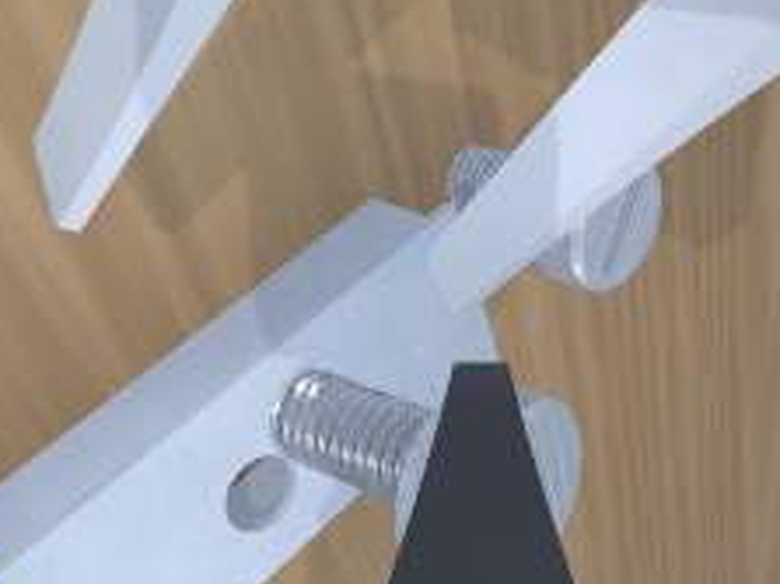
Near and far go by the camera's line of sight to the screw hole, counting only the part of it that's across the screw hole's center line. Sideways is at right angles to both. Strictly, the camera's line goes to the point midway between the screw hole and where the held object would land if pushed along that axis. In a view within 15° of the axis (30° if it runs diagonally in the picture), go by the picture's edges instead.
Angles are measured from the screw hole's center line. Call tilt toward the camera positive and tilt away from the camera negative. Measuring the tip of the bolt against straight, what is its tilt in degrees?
+5°
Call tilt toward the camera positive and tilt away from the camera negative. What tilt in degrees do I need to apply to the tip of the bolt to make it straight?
-5°
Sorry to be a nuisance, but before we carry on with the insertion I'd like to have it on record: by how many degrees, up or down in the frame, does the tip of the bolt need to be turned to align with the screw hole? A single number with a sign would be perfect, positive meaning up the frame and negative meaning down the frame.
+7°
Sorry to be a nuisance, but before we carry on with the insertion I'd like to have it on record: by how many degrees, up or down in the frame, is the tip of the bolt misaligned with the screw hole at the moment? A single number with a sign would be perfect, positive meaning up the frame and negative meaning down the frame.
-7°
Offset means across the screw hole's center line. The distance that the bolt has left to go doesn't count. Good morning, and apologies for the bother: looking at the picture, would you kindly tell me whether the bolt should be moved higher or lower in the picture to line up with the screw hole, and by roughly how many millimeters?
Lower, by 16.2 mm
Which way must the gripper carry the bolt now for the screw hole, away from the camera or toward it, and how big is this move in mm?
Away from the camera, 22.2 mm.
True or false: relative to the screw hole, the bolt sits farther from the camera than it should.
False
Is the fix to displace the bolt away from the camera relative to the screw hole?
Yes
